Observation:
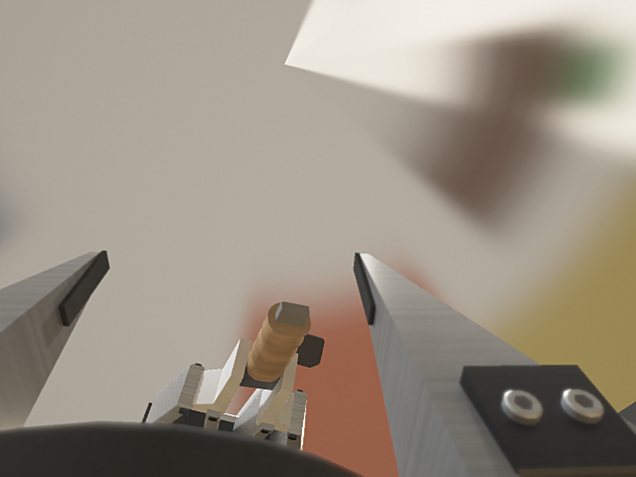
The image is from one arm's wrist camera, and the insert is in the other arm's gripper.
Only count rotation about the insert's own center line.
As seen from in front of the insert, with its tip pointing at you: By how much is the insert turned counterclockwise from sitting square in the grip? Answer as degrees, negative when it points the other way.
7
